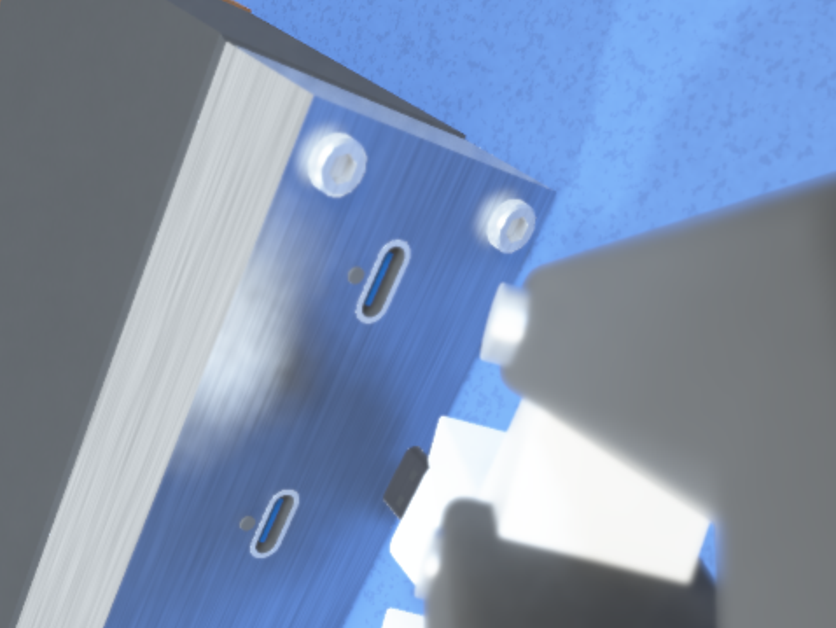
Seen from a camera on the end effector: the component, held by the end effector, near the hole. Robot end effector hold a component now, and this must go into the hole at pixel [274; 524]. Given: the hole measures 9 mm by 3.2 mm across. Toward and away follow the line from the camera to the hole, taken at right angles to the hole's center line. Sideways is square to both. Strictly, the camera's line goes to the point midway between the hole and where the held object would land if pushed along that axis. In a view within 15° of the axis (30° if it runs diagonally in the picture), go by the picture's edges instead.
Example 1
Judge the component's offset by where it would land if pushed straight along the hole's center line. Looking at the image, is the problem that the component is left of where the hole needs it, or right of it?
It's right of it.

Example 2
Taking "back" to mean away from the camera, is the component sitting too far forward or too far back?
too far forward

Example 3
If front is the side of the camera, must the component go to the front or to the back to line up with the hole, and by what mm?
To the back, 2.8 mm.

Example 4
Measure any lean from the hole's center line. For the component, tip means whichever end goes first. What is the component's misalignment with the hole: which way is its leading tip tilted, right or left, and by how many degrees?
Right, 5 degrees
